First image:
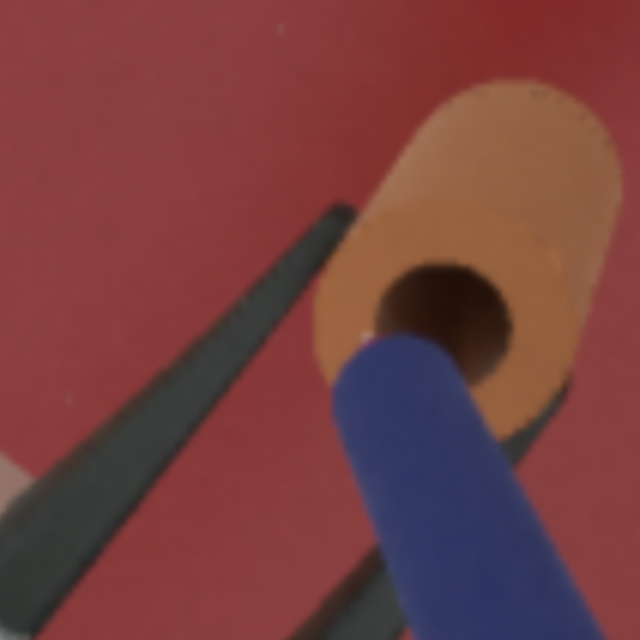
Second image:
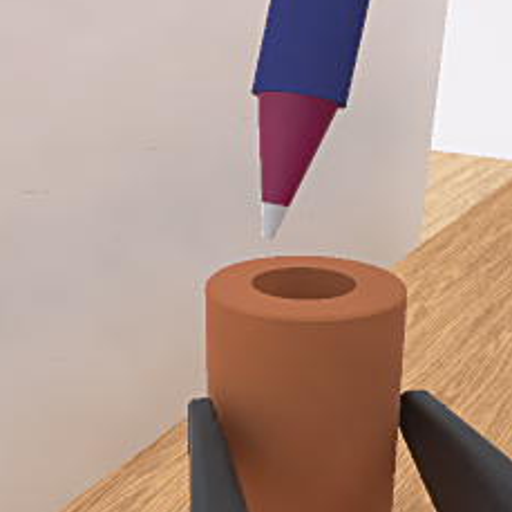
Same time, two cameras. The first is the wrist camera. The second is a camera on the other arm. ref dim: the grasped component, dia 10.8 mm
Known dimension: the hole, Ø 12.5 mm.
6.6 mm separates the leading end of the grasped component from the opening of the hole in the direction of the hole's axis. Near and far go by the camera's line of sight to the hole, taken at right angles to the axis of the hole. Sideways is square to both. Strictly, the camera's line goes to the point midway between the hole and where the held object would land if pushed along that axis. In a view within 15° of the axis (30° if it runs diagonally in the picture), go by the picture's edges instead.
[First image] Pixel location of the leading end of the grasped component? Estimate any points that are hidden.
(369, 339)
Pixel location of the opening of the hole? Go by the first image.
(441, 328)
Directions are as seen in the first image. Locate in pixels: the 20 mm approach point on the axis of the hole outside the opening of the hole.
(406, 402)
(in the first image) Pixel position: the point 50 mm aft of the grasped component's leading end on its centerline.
(469, 559)
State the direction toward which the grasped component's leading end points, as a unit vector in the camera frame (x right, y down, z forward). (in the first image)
[0.03, -0.44, 0.90]
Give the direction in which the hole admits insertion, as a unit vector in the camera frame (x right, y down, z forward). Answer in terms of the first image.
[0.33, -0.44, 0.84]
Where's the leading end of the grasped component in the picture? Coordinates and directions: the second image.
(268, 238)
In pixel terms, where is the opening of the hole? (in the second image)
(303, 282)
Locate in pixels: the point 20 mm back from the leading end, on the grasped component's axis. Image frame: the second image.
(305, 66)
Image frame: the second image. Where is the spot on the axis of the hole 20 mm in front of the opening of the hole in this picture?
(307, 117)
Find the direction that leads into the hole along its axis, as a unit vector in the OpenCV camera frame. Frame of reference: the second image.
[0.07, 0.95, 0.32]
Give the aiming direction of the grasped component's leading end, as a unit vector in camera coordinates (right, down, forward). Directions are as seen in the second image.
[-0.18, 0.97, 0.13]
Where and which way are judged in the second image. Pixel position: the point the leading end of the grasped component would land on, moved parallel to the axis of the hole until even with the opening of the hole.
(267, 291)
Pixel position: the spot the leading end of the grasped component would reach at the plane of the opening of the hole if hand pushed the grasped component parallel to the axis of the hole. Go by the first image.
(381, 317)
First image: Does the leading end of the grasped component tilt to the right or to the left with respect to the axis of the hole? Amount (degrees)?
Left, 16°
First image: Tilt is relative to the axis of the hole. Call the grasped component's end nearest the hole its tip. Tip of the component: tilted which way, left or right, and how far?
16° to the left
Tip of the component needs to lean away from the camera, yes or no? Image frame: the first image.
No
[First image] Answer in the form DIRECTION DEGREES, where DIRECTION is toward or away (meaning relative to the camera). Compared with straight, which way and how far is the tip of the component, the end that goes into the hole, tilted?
away 8
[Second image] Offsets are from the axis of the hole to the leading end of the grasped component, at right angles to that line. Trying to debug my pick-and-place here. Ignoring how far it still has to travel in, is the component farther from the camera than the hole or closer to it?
Closer
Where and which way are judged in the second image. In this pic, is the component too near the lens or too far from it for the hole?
Too near
